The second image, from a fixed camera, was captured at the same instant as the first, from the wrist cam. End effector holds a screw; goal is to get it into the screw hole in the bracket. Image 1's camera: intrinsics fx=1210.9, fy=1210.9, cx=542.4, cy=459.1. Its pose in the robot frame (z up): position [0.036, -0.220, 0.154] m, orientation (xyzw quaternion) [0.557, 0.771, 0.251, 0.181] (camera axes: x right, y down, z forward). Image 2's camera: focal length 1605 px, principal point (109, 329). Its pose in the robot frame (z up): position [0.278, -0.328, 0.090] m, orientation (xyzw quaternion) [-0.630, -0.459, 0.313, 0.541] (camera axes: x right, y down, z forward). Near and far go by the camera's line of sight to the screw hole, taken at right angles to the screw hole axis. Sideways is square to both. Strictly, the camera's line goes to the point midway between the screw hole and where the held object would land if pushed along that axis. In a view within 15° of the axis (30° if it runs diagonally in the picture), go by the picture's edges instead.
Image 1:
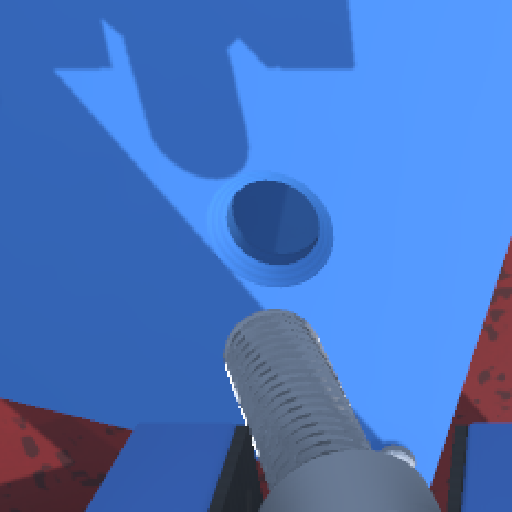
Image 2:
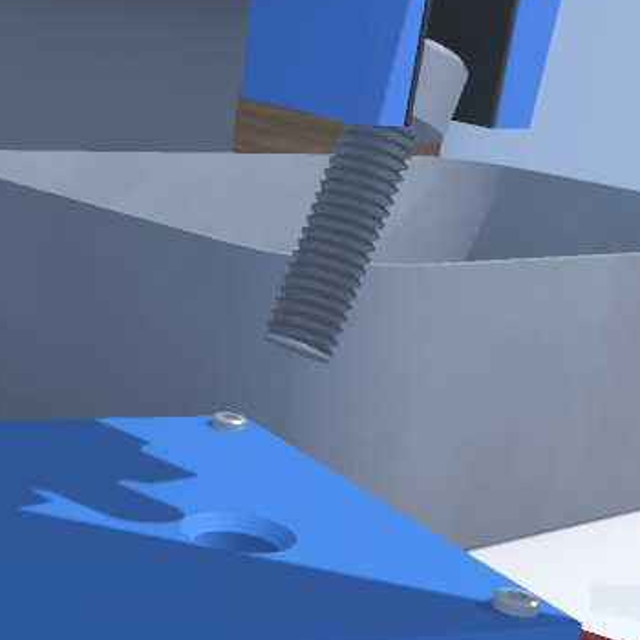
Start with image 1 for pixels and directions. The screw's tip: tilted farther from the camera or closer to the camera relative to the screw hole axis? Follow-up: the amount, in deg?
Farther, 10°
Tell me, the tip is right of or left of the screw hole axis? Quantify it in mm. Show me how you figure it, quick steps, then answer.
Tip at (270, 349), screw hole at (270, 230)
Gap along the axis ≈ 24.3 mm
Pushed straight in, it lands at (307, 245)
Its miss has a component of 40.2 px right
Scale that way ≈ 8.65 px/mm
Offset = 40.2 / 8.65 = 4.6 mm
So: Right, 4.6 mm
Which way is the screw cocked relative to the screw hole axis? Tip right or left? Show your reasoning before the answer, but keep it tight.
Tip at (270, 349)
20 mm back along its center line: (314, 453)
If it were straight, that would be at (230, 463)
The difference has a component of 73.9 px right
At about 11.23 px/mm, that's 73.9 / 11.23 = 6.6 mm
Its tail end leans asin(6.6 / 20) = 19° that way, so its tip points left
So: Left
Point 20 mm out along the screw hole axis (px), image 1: (235, 313)
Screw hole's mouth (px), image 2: (238, 531)
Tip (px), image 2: (295, 350)
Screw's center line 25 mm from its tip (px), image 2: (366, 167)
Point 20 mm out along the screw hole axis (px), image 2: (257, 382)
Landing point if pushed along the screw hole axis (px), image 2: (271, 531)
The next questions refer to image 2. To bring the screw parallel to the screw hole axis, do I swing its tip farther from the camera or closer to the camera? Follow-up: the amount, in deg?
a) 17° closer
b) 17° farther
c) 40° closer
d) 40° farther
b
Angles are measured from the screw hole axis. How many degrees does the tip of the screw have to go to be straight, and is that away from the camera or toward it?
17°, away from the camera
